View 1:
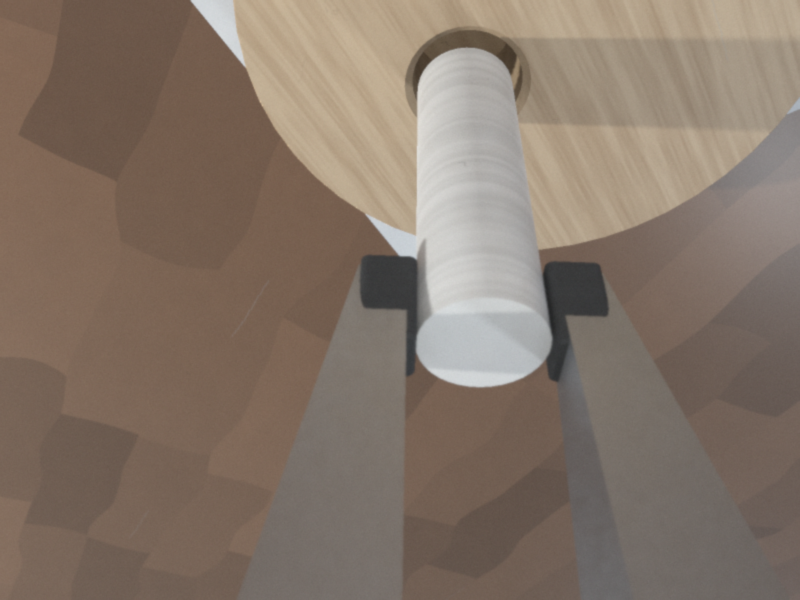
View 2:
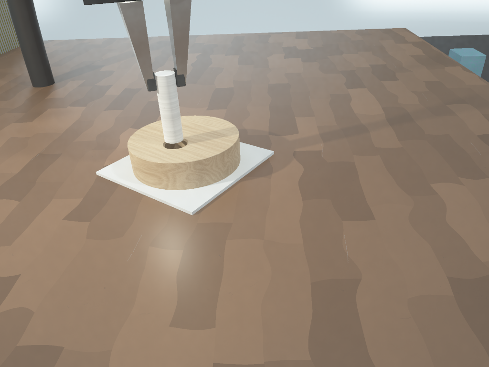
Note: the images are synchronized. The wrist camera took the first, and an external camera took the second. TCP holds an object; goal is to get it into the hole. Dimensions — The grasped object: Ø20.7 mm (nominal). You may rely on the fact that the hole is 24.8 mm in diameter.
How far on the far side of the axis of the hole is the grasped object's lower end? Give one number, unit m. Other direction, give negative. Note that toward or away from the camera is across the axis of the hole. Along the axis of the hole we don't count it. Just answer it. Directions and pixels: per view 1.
-0.0012

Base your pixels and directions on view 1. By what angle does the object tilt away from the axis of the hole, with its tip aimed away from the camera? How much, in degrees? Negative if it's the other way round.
0

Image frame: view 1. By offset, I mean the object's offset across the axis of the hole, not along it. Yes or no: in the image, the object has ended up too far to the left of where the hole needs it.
Yes

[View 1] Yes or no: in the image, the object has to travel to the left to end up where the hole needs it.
No

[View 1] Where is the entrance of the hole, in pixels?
(467, 85)

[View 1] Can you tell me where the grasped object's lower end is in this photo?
(464, 91)

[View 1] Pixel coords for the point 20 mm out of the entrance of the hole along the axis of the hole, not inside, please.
(471, 136)

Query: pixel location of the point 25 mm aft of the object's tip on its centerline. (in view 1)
(469, 158)

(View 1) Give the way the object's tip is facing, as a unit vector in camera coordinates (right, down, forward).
[0.02, -0.72, 0.70]

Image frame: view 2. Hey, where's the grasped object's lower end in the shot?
(174, 139)

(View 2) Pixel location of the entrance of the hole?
(175, 143)

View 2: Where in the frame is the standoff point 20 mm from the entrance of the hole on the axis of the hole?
(173, 126)

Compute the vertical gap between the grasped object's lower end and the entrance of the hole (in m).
0.0044

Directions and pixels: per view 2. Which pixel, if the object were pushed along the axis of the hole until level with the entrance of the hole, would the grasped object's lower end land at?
(174, 143)

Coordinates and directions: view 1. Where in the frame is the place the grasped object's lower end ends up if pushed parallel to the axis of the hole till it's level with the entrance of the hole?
(464, 81)

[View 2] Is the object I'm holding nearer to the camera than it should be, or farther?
It's farther than it should be.
